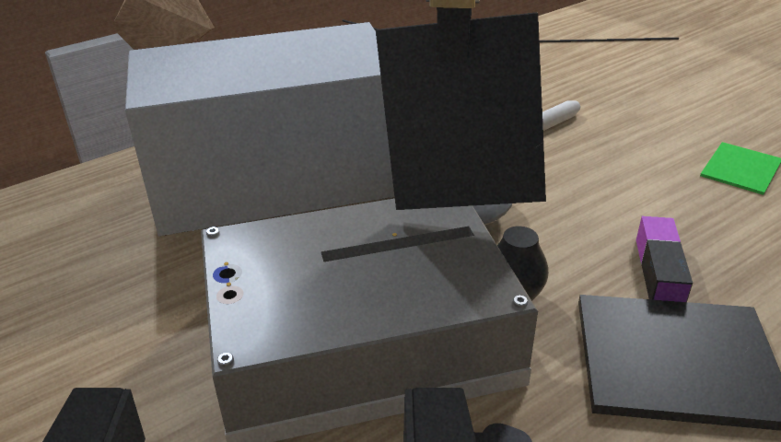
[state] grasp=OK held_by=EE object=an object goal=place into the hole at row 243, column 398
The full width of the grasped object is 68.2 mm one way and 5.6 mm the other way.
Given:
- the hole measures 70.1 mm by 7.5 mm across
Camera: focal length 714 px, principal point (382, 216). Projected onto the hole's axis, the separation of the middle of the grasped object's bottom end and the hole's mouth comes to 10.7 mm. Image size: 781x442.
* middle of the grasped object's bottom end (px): (469, 204)
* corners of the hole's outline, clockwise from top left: (320, 251), (468, 226), (474, 235), (323, 262)
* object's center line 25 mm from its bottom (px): (465, 151)
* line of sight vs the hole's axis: 52 degrees
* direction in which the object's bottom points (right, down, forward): [0.11, 0.94, 0.32]
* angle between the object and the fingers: 18 degrees
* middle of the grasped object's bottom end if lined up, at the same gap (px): (398, 224)
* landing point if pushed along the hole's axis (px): (468, 222)
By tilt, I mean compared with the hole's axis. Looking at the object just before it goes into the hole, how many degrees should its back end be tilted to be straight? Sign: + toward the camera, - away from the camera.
+17°
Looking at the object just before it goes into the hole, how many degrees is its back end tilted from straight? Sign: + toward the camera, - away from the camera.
-17°
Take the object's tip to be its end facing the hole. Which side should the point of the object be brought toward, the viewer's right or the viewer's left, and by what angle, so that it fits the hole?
The viewer's left, 7°
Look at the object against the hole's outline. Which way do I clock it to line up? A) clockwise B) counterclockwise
B
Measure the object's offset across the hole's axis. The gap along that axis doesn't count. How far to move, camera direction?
17.2 mm toward the camera.
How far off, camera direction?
17.2 mm too far from the camera.
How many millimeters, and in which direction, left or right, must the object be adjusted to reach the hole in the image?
32.1 mm, left
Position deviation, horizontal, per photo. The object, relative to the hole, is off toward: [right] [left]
Right
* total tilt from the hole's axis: 18 degrees
